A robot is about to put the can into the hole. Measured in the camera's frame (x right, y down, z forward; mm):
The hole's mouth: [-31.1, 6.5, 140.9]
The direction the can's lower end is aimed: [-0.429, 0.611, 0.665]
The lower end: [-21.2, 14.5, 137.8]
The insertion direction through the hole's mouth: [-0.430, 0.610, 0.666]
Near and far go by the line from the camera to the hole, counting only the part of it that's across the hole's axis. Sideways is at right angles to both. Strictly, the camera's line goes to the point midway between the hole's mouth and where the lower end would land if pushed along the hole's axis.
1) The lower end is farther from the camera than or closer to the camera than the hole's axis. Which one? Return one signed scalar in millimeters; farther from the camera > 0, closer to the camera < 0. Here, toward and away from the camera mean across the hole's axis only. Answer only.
-5.0
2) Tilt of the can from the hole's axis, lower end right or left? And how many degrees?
0 deg
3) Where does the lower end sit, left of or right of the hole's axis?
right
